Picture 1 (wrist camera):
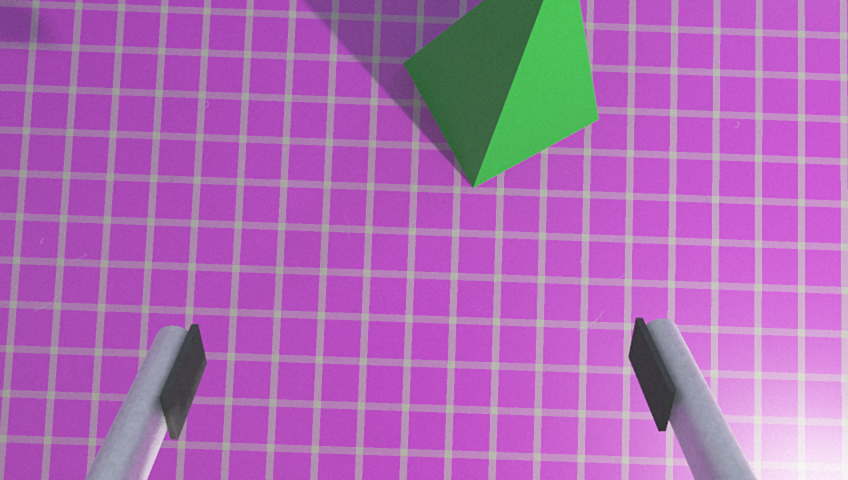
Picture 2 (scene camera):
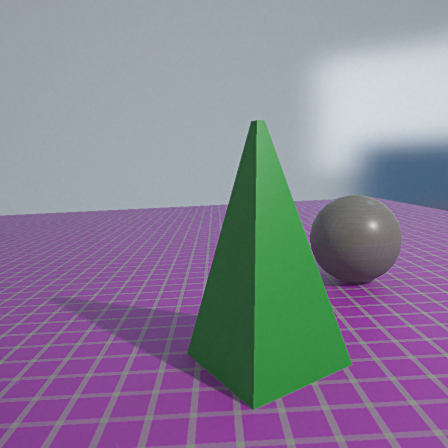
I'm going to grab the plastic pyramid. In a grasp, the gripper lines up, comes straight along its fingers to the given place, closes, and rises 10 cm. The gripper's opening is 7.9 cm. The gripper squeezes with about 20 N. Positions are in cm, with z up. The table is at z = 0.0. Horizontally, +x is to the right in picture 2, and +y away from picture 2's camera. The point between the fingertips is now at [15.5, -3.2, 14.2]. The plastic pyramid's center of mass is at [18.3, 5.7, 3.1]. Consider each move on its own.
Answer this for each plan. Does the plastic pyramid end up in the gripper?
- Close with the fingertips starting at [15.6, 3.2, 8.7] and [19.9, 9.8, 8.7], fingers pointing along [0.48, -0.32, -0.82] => No
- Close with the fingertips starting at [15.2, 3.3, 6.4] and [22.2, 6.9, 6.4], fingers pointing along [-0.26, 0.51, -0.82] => Yes
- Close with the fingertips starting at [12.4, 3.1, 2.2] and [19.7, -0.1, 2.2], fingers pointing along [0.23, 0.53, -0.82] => No
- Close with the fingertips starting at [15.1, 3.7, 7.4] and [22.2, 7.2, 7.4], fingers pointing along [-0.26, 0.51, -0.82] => Yes
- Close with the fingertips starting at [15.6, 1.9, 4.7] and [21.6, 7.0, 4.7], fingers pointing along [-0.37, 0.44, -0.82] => Yes
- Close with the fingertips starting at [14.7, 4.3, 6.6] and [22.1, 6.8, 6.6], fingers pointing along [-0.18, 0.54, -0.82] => Yes
